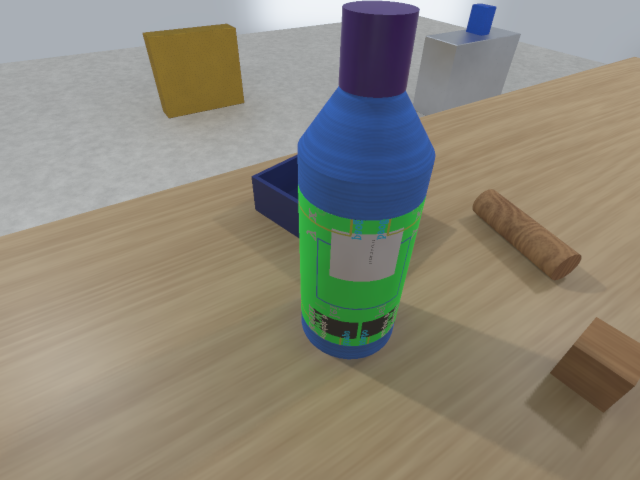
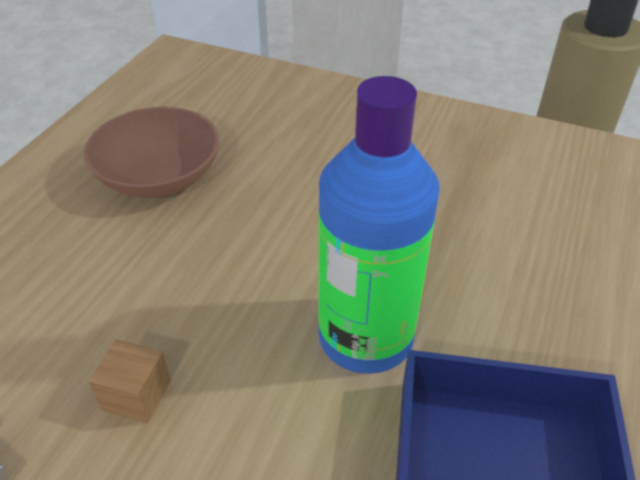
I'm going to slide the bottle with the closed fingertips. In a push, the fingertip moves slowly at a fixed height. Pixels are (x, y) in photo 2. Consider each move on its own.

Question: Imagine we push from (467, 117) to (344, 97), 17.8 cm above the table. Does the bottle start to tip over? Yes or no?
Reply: Yes

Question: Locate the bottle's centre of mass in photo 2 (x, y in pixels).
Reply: (373, 253)

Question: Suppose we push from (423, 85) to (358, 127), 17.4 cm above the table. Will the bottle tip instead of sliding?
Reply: Yes.
